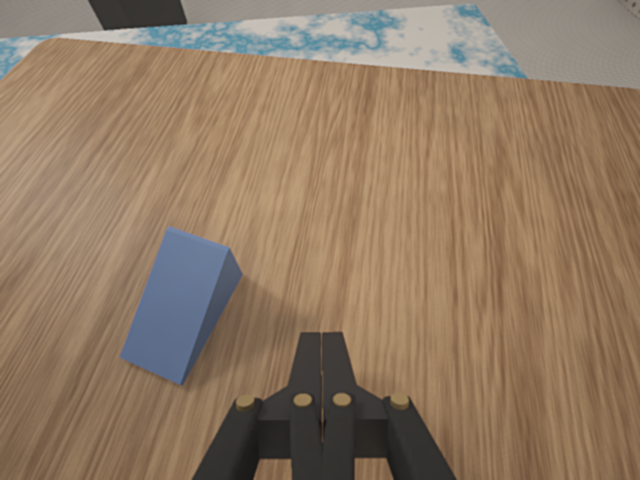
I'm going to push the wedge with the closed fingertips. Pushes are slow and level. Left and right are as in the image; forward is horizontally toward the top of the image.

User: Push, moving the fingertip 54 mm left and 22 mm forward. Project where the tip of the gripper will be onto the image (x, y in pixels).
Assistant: (194, 294)

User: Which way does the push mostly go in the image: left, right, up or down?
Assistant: left

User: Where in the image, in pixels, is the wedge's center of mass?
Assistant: (188, 292)

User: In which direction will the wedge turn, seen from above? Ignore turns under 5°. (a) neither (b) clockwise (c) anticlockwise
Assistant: a
